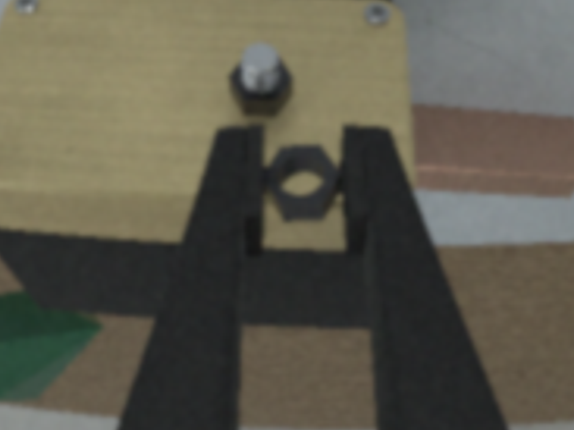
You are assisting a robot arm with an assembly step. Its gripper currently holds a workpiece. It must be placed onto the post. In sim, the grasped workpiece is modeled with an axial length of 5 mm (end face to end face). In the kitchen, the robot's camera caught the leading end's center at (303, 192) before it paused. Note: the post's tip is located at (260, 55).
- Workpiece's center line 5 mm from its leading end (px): (300, 174)
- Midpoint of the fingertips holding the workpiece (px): (302, 144)
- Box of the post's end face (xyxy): [242, 42, 277, 70]
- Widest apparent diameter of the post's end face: 36 px
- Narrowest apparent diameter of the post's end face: 28 px
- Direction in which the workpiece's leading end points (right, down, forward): [0.11, 0.61, 0.79]
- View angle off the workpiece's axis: 29.2°
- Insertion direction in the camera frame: [0.00, 0.60, 0.80]
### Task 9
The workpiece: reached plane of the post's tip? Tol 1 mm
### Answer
Yes
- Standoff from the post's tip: 0.7 mm
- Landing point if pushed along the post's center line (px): (303, 194)
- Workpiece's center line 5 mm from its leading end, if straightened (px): (304, 174)
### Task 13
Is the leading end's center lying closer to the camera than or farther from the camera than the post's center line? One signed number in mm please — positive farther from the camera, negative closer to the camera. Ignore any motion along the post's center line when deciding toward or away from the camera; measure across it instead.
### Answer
-25.2
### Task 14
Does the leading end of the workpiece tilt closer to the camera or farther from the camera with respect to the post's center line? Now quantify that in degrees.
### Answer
Closer, 0.8°
